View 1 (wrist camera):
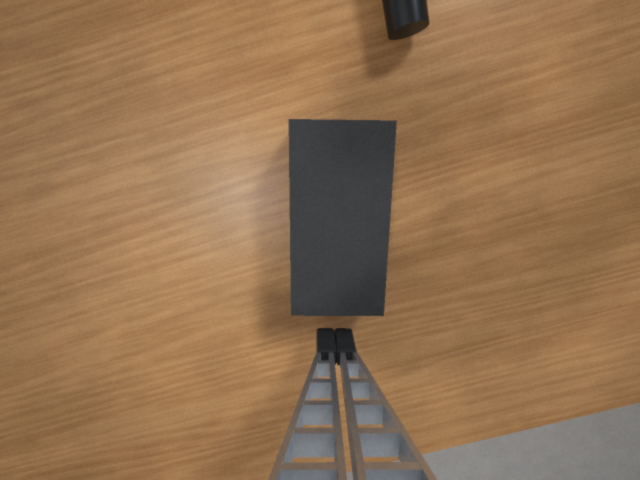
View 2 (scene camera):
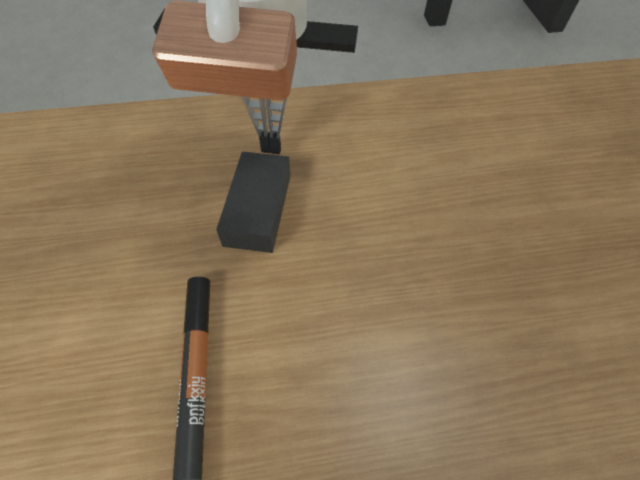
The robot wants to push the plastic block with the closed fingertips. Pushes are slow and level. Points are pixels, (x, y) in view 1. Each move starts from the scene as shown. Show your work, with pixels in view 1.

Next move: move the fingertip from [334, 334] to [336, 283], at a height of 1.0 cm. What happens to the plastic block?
Center of mass: [337, 219]
The line of the push goes through the center of mass.
That leaves almost no lever to turn it.
Answer: It slides along with almost no turn.

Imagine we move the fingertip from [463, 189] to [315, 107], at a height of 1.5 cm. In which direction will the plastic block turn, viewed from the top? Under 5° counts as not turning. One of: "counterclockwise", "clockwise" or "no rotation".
Center of mass: [337, 219]
Looking along the push, its line passes 3.6 cm right of the center of mass.
Pushing on the right turns it counterclockwise.
Answer: counterclockwise

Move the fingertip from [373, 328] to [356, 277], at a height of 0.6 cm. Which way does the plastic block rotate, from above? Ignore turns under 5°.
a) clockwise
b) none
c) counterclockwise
Center of mass: [337, 219]
Looking along the push, its line passes 0.1 cm left of the center of mass.
That leaves almost no lever to turn it.
Answer: b

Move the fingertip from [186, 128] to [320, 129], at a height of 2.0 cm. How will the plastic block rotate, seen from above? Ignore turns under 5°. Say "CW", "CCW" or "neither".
Center of mass: [337, 219]
Looking along the push, its line passes 3.7 cm left of the center of mass.
Pushing on the left turns it clockwise.
Answer: CW

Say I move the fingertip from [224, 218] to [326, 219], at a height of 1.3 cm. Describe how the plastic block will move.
Center of mass: [337, 219]
The line of the push goes through the center of mass.
That leaves almost no lever to turn it.
Answer: It slides along with almost no turn.
